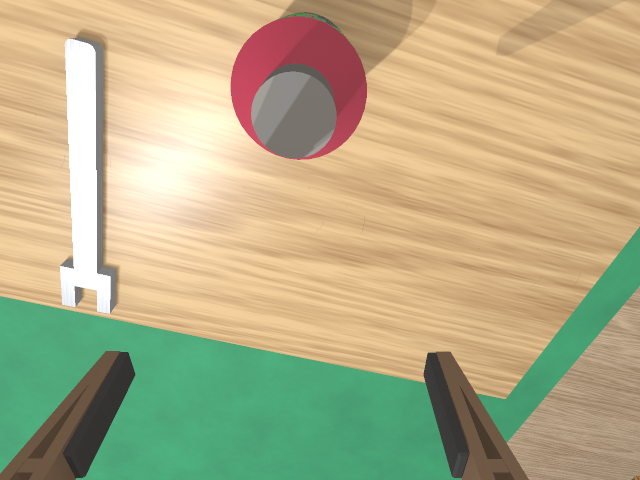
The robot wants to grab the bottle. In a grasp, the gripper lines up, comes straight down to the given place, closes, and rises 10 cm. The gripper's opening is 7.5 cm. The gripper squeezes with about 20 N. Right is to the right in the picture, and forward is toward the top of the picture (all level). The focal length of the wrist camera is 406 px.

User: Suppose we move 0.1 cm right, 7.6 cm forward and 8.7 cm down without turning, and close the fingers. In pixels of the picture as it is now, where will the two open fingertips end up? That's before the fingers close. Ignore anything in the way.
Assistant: [182, 15] and [398, 16]

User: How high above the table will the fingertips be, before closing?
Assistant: 10.4 cm

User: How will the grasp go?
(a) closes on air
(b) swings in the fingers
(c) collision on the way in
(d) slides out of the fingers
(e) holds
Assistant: a

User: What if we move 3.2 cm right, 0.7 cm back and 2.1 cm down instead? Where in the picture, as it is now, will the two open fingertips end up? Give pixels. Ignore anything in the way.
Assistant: [267, 328] and [509, 328]

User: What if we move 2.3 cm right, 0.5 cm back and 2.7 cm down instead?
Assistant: [242, 310] and [476, 311]

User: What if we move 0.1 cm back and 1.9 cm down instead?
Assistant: [158, 315] and [410, 315]

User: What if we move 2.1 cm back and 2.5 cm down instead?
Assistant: [177, 349] and [399, 349]

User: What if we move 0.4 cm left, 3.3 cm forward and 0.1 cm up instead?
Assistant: [76, 258] and [426, 258]

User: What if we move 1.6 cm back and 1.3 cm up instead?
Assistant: [126, 448] and [428, 448]

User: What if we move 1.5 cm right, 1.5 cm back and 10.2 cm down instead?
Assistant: [252, 225] and [404, 226]

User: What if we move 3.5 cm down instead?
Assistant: [174, 282] and [401, 283]
